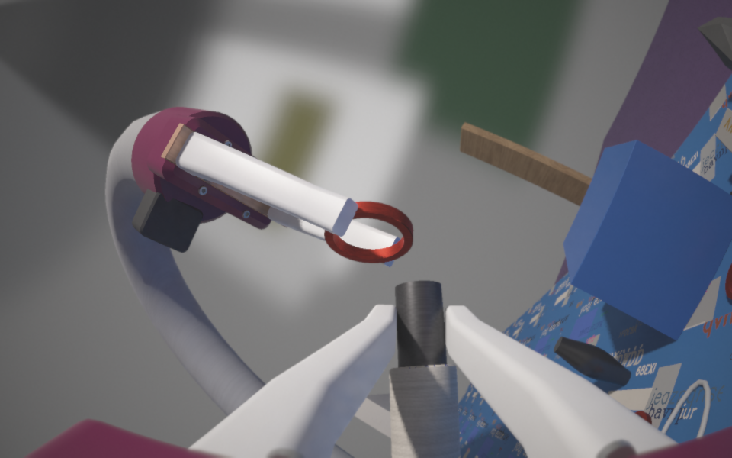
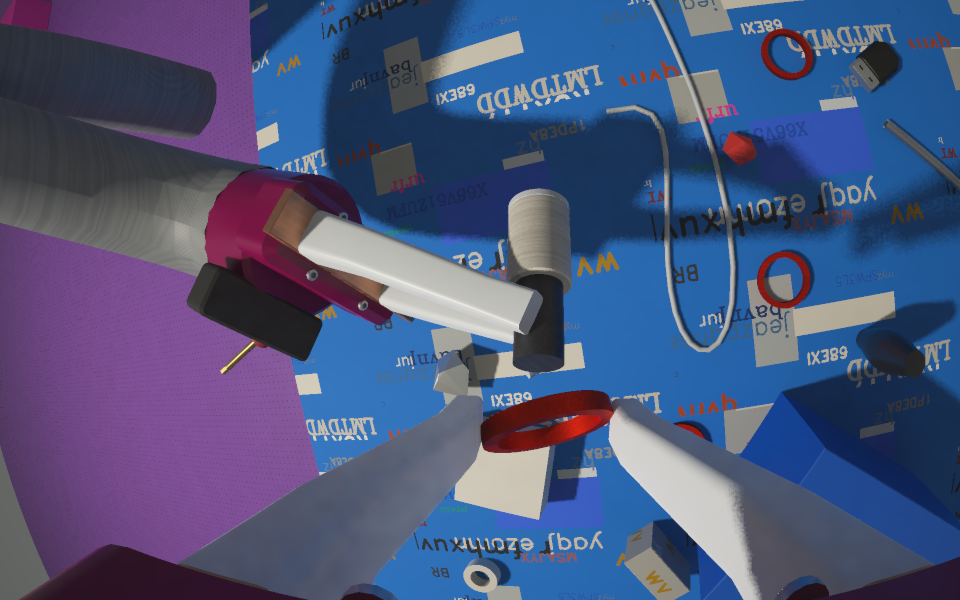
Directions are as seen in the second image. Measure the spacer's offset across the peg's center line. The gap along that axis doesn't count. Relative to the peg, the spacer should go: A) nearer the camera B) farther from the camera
B
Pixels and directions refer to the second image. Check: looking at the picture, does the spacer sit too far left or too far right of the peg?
Too far right
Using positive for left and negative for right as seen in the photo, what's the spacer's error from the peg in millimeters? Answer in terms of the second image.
-2.0 mm
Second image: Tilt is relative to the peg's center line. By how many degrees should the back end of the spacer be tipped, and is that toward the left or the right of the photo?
14.5°, toward the left.
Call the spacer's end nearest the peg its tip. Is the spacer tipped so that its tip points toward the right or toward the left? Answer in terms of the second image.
Its tip points toward the left.
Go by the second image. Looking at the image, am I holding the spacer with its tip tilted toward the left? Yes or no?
Yes
